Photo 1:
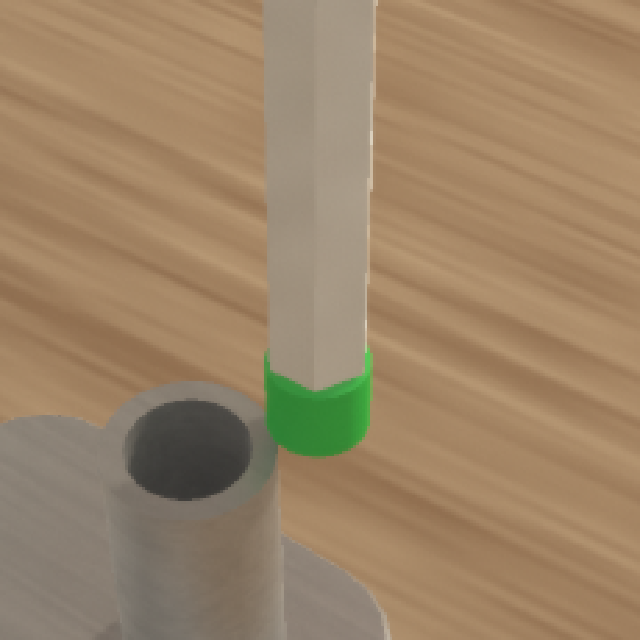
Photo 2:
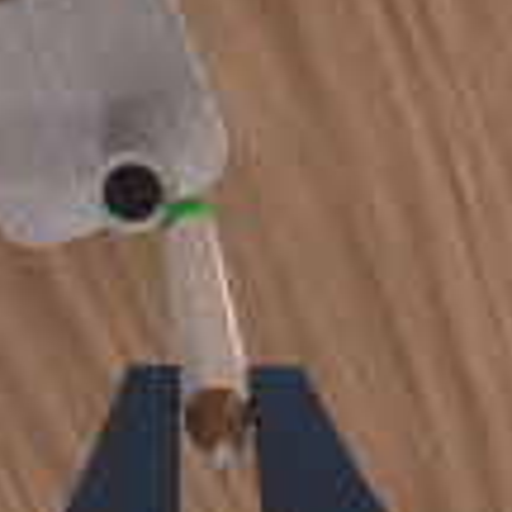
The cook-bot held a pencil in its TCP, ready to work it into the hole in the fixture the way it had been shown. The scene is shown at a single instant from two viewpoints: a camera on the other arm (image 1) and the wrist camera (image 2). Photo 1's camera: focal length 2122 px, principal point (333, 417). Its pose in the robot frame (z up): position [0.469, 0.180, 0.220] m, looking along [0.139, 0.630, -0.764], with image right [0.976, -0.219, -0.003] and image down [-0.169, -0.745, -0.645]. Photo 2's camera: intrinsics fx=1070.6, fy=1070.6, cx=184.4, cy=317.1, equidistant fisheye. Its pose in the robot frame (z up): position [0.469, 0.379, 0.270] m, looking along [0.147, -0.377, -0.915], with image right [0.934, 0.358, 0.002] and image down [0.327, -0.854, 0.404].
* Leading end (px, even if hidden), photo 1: (317, 425)
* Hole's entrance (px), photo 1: (187, 449)
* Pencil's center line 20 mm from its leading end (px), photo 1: (318, 278)
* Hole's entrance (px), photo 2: (132, 192)
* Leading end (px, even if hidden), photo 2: (188, 220)
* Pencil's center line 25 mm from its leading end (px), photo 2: (194, 259)
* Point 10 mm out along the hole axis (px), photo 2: (130, 207)
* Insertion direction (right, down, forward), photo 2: [0.00, -0.40, 0.91]
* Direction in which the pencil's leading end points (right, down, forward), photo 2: [-0.04, -0.37, 0.93]
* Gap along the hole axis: 1.4 mm
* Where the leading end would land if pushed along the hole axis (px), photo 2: (188, 218)
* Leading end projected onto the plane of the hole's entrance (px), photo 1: (317, 434)
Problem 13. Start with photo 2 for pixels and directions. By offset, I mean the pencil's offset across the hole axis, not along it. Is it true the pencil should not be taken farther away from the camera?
Yes
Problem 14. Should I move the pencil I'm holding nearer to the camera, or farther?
I should move it nearer.
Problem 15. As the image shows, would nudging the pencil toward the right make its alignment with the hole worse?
Yes
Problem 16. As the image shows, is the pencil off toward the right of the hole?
Yes
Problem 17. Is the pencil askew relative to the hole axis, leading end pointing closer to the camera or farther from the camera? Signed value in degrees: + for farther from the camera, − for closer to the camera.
2
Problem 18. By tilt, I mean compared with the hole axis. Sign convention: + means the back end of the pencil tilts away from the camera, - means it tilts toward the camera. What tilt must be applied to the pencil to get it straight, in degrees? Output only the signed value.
+2
